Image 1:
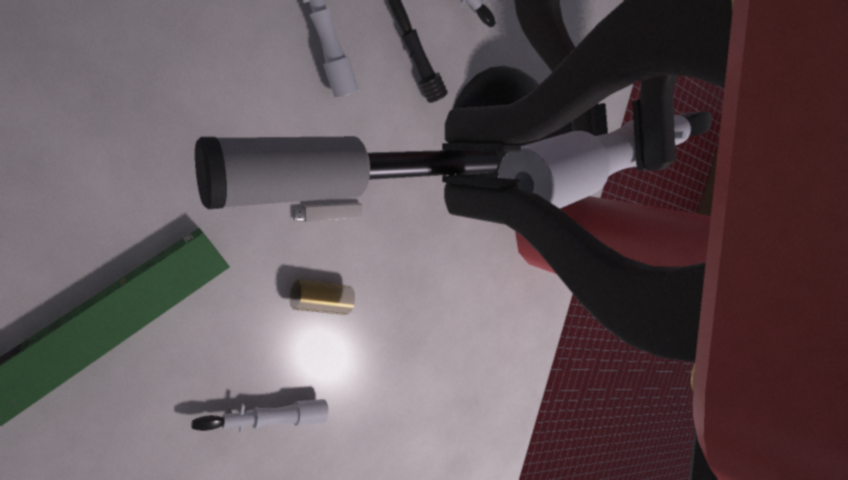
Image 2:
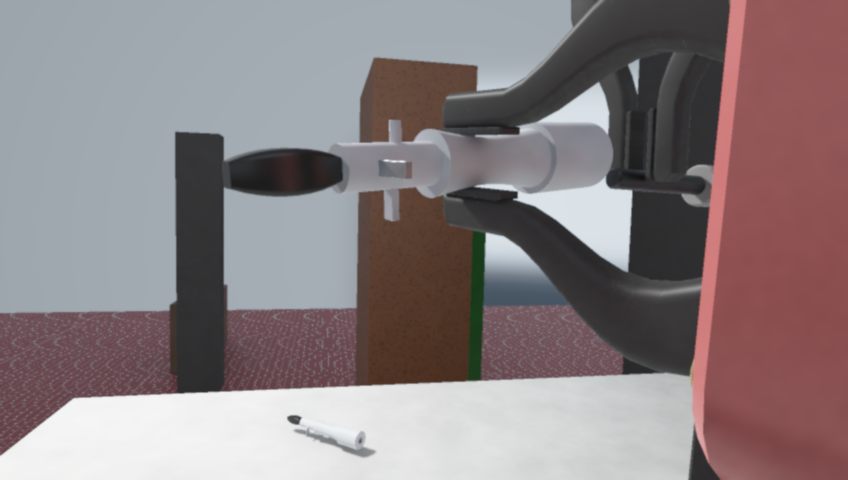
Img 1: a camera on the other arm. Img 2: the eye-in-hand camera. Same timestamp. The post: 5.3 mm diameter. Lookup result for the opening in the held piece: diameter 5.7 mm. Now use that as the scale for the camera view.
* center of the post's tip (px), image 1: (492, 160)
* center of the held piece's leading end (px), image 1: (524, 183)
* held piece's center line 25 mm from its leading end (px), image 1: (590, 160)
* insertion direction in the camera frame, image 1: [-0.85, 0.11, -0.51]
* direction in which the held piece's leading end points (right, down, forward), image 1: [-0.77, 0.30, -0.56]
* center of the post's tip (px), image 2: (612, 178)
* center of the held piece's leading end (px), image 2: (584, 155)
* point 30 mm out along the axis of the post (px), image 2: (513, 169)
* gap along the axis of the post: 4.7 mm
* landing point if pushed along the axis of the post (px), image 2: (598, 156)
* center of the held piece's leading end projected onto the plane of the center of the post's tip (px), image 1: (507, 185)
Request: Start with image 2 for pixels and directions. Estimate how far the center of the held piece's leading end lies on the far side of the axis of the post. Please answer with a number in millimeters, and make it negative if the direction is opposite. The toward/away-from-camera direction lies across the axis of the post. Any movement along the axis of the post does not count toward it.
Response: +5.4
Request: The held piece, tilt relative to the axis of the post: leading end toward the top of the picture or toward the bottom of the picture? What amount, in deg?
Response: 6.0 deg up
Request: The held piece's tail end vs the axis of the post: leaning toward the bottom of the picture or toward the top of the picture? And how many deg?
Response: 6.0 deg down
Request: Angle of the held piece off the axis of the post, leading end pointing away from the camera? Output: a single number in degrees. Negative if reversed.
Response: +10.3
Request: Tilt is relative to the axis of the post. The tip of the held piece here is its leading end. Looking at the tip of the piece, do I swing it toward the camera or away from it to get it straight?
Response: Toward
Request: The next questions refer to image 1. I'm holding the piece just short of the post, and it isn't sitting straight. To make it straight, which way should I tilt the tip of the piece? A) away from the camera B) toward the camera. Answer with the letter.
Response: A
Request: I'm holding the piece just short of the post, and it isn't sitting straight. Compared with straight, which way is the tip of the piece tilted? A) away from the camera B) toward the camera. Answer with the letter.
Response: B
